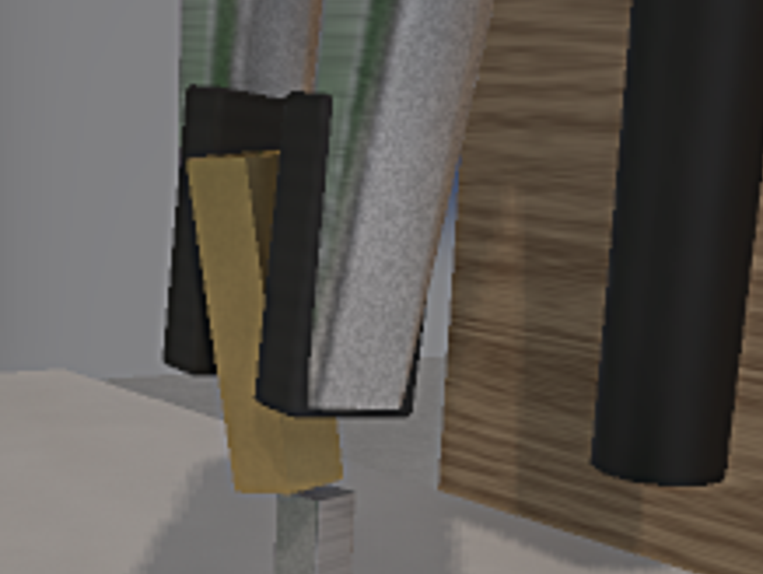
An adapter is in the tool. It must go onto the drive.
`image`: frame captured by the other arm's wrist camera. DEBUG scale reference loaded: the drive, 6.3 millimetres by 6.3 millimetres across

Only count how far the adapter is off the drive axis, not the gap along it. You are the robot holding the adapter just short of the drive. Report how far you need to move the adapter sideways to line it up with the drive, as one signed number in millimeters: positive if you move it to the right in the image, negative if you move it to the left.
+3.0 mm

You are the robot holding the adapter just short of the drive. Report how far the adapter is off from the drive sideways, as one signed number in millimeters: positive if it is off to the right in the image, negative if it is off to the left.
-3.0 mm

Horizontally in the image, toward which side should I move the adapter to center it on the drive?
The right.

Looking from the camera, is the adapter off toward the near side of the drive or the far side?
Near side

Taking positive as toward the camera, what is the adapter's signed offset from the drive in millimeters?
+2.9 mm

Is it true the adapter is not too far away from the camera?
Yes

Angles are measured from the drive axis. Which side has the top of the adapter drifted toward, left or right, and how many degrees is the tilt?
Left, 9.2°

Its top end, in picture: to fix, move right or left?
right
